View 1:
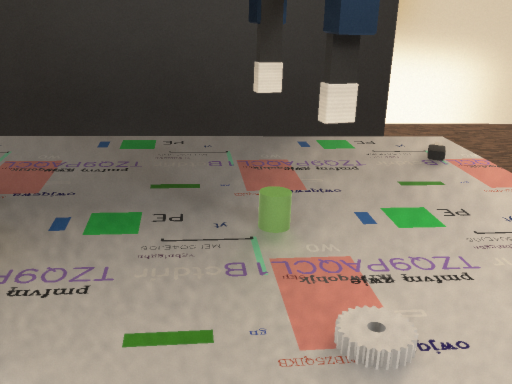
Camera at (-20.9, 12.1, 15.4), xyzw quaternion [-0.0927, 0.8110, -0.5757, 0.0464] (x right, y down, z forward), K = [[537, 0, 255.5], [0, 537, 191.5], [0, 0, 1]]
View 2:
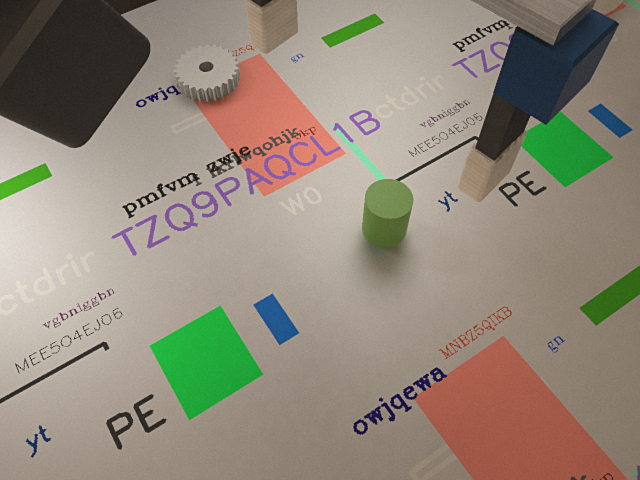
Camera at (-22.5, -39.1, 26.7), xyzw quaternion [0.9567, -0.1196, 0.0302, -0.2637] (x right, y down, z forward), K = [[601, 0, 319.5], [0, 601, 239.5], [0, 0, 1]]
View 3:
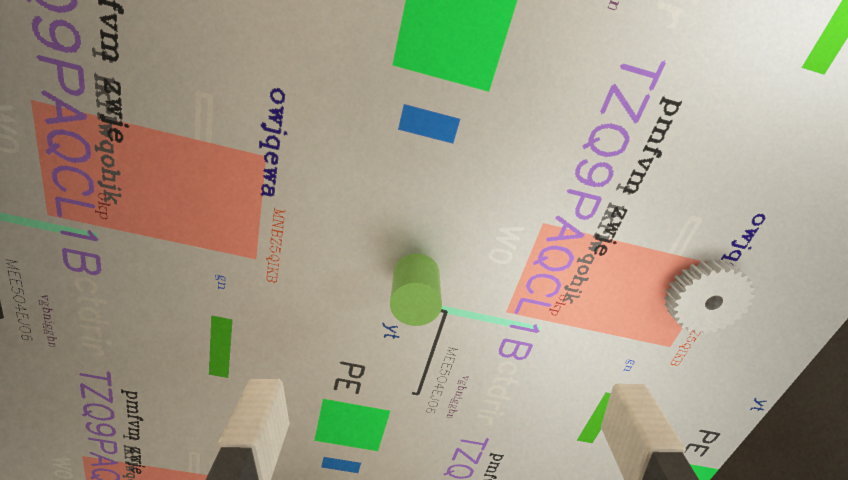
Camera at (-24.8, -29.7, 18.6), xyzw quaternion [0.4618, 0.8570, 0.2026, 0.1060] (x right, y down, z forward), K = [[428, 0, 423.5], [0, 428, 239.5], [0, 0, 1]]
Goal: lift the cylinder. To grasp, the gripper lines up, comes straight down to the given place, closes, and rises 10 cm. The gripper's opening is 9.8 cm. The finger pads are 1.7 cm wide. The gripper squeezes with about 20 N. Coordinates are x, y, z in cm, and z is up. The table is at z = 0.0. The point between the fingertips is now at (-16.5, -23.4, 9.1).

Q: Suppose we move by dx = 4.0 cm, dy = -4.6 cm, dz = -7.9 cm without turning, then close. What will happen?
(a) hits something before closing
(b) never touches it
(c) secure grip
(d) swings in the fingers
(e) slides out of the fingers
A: a

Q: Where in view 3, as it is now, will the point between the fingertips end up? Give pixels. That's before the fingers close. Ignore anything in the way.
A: (311, 286)

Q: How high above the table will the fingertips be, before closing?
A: 1.2 cm

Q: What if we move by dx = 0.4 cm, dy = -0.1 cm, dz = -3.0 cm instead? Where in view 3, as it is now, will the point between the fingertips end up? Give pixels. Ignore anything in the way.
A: (433, 347)

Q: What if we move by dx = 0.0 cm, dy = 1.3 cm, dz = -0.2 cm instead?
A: (481, 416)
